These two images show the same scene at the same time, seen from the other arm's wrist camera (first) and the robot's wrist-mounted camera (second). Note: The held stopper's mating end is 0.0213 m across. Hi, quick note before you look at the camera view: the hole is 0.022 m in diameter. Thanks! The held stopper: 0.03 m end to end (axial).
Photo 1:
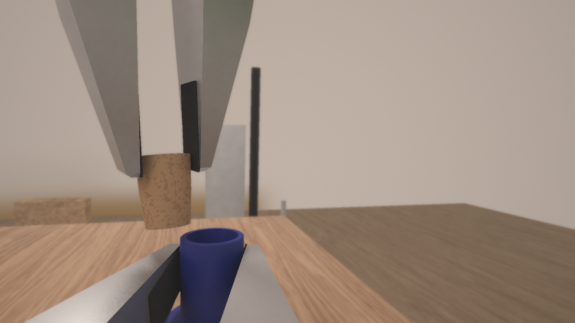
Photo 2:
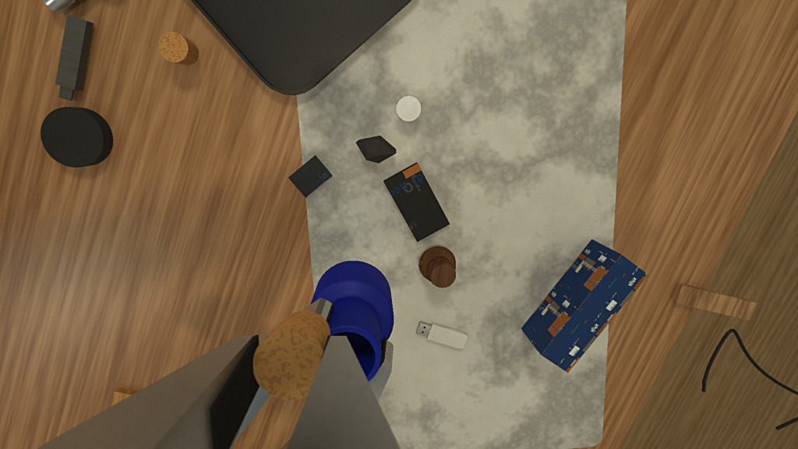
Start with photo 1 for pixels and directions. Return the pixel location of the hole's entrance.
(212, 235)
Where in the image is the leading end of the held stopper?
(168, 225)
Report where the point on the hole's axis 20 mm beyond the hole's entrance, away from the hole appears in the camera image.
(212, 189)
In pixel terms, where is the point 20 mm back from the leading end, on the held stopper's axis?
(165, 179)
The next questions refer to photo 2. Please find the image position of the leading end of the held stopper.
(305, 334)
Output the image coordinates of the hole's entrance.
(347, 358)
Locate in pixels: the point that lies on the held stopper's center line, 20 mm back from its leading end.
(295, 353)
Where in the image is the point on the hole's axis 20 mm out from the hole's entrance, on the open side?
(344, 386)
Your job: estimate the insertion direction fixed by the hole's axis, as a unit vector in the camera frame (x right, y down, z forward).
[-0.06, -0.20, 0.98]
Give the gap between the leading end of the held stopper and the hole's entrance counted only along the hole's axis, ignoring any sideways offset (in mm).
4
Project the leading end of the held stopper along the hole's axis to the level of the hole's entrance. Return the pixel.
(307, 329)
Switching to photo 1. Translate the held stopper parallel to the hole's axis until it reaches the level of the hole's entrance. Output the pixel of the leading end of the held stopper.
(168, 234)
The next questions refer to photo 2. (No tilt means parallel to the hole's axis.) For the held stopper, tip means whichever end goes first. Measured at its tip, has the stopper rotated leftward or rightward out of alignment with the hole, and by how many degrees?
Rightward, 2.9°
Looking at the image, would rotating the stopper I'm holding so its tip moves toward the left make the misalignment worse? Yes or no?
No
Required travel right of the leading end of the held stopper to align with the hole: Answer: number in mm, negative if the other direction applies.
17
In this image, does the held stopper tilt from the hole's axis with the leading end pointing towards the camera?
No
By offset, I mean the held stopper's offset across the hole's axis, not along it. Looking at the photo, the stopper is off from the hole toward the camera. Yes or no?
Yes
